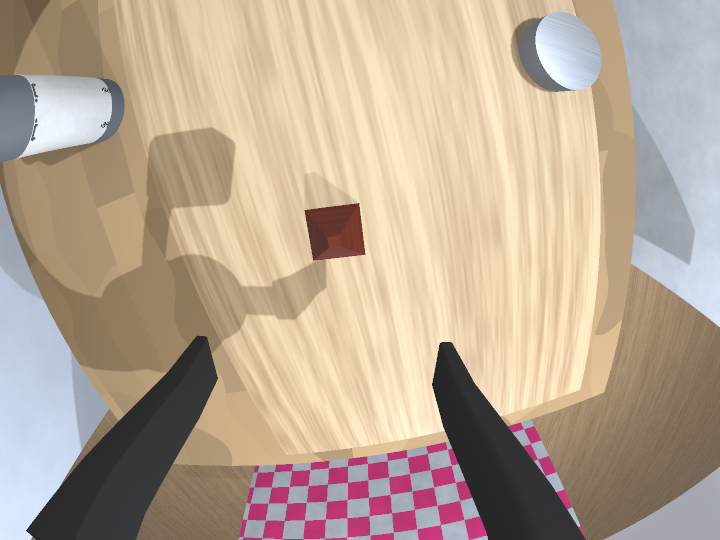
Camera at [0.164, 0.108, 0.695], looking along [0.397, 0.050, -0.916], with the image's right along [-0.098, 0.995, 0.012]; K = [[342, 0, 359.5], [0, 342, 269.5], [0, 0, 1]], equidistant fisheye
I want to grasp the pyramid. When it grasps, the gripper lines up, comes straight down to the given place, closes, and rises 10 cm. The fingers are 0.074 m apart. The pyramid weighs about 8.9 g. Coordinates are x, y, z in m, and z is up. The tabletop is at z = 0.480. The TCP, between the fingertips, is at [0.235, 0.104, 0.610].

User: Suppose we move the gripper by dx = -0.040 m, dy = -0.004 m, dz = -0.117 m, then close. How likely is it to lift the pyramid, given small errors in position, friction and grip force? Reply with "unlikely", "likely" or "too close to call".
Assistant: unlikely
